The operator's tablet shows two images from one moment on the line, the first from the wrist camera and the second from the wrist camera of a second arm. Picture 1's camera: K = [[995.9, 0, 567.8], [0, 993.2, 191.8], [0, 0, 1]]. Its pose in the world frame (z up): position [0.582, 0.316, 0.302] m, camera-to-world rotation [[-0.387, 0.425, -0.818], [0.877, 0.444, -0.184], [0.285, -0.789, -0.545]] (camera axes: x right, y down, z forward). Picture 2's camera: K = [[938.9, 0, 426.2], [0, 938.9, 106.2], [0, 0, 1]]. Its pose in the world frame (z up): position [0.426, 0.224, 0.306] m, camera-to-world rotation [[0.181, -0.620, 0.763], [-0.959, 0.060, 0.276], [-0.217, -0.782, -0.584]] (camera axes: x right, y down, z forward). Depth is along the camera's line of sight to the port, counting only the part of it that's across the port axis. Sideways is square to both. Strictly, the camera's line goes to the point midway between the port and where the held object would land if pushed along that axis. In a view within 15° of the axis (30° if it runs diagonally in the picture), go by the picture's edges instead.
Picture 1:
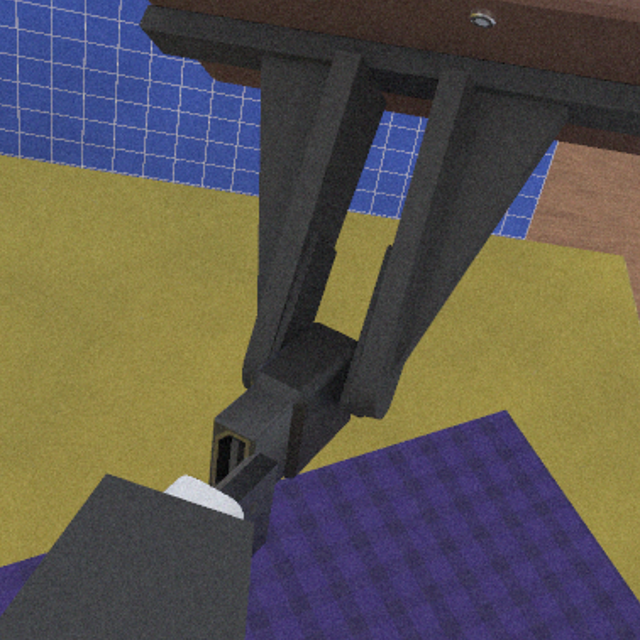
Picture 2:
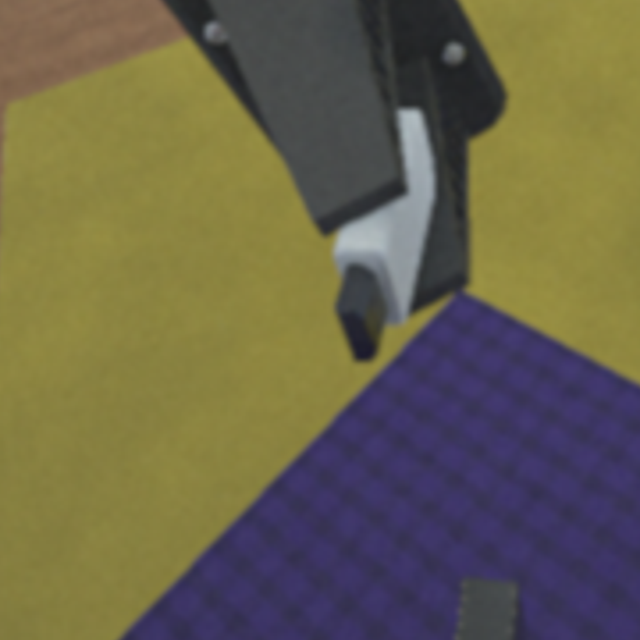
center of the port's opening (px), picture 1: [229, 468]
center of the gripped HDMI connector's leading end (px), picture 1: [258, 493]
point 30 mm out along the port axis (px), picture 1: [85, 602]
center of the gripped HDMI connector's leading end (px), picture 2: [357, 337]
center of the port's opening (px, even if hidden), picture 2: [496, 603]
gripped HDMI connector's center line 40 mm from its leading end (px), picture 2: [405, 156]
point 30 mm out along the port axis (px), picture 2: [516, 422]
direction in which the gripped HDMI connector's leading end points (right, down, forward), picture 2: [-0.17, 0.66, -0.73]
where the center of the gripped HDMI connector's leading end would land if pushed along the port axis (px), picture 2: [316, 492]
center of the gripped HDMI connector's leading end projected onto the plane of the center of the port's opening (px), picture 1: [368, 383]

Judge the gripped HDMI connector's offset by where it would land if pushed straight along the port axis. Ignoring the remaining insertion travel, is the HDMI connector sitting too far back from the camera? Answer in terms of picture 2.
No.

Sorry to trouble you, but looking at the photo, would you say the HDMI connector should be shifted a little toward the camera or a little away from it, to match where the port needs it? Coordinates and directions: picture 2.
away

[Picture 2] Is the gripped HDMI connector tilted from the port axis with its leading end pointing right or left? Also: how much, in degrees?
0°

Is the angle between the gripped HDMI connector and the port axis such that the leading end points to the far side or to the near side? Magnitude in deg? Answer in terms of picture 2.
0°

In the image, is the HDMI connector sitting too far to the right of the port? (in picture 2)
No

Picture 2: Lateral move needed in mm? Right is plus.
28 mm

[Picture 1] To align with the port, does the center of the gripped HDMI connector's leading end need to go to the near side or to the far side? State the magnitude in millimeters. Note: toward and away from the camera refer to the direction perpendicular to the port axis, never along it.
far side, 37 mm

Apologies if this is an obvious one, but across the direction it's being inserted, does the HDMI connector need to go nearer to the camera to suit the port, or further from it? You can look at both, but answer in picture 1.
further
